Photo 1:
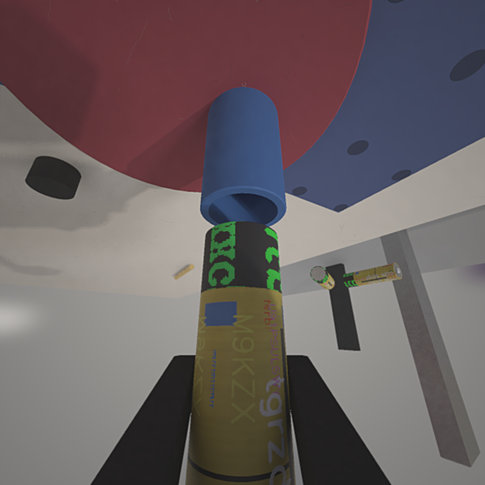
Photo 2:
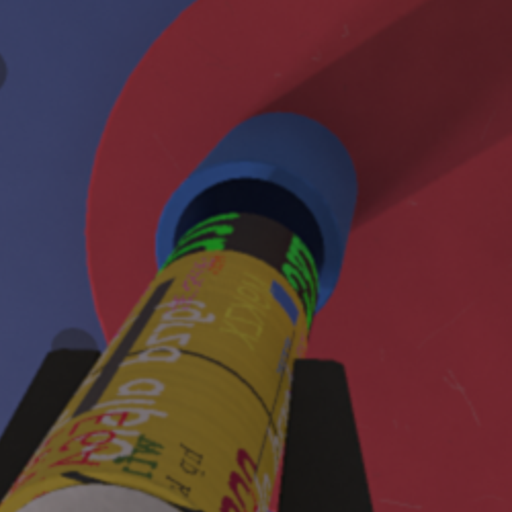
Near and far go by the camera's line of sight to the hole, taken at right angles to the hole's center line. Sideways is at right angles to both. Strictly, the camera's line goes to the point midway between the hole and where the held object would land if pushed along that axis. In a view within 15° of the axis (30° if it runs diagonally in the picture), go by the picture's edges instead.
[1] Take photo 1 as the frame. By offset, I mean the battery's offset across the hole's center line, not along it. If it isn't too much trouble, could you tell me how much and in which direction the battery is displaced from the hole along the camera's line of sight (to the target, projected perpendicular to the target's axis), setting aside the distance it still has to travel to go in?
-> 2.1 mm toward the camera

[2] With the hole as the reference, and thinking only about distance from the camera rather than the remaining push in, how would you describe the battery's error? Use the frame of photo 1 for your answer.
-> Closer to the camera than the target
